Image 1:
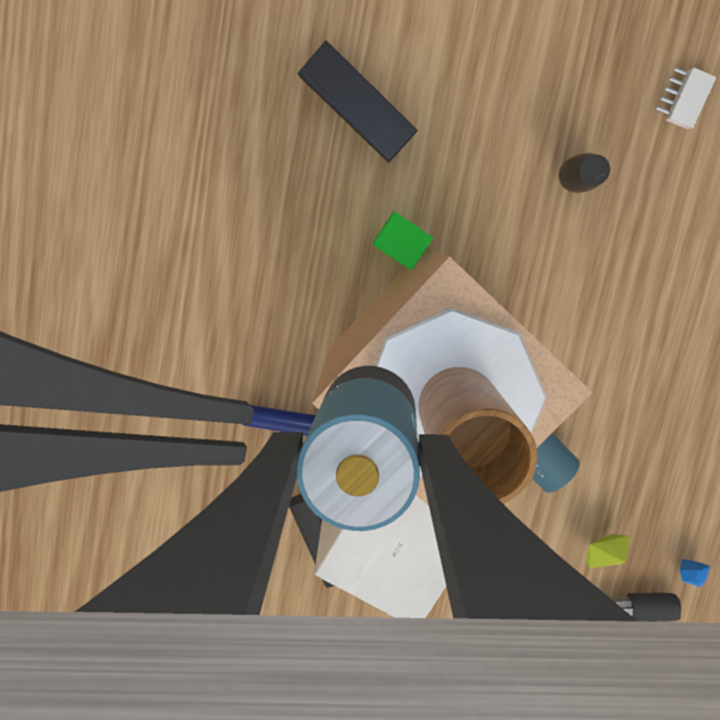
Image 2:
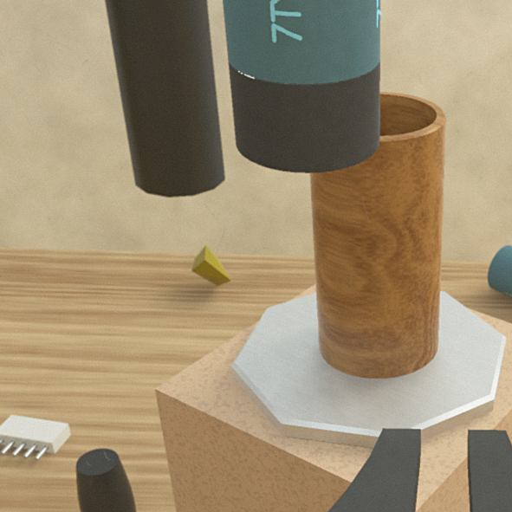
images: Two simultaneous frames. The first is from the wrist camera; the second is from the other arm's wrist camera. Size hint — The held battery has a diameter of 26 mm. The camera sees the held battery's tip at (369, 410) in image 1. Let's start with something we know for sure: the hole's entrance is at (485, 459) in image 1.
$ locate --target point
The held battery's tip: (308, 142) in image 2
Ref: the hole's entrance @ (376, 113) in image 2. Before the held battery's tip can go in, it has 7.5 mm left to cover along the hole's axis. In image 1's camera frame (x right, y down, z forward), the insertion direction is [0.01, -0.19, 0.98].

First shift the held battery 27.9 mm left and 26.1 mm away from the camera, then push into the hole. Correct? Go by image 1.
Not yet. That move goes the wrong way. Tilt the held battery's tail end 3 degrees right, pivoting on its leading end. Move the held battery 27.9 mm right and 26.1 mm away from the camera. Then guide it straight in.
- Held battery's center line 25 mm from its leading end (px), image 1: (364, 437)
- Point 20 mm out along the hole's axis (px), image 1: (498, 484)
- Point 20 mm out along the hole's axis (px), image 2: (376, 21)
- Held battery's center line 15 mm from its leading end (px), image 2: (305, 62)
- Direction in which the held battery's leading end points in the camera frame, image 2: [-0.05, 0.81, 0.59]
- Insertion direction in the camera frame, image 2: [-0.03, 0.84, 0.55]
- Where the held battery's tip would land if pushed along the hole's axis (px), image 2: (310, 180)
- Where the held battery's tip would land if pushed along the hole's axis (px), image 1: (369, 403)
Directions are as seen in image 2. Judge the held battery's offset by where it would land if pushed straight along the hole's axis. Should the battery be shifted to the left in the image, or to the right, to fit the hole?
It should be shifted to the right.
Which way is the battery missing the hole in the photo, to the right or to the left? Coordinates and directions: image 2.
It's missing it to the left.
